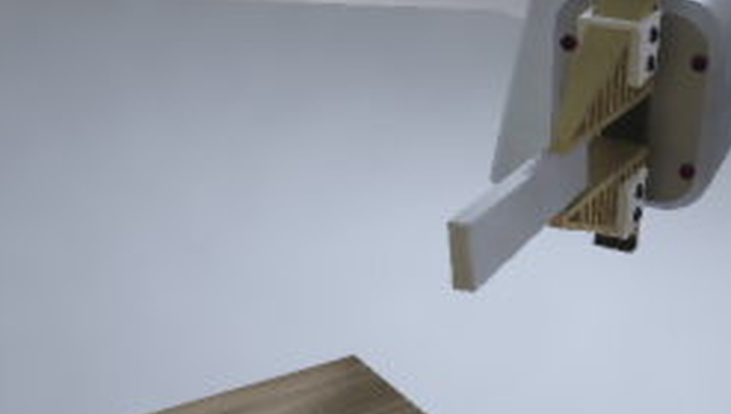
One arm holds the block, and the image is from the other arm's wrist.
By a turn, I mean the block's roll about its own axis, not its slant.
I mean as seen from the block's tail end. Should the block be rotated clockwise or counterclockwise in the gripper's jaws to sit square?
counterclockwise
